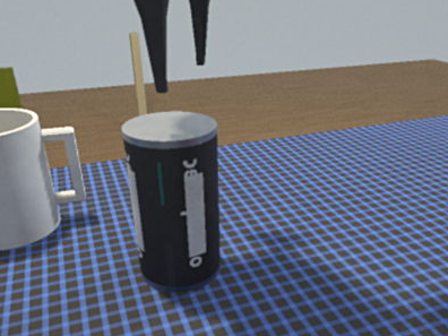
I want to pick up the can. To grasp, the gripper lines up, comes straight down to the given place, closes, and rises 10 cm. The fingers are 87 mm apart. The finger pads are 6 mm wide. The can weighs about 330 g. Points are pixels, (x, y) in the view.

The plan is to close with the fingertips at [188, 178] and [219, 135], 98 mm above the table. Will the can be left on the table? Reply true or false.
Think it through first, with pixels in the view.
Way in: clear.
The fingers overlap it by 24 mm from their tips.
They only catch its edge, so the first finger pushes it aside.
Answer: true
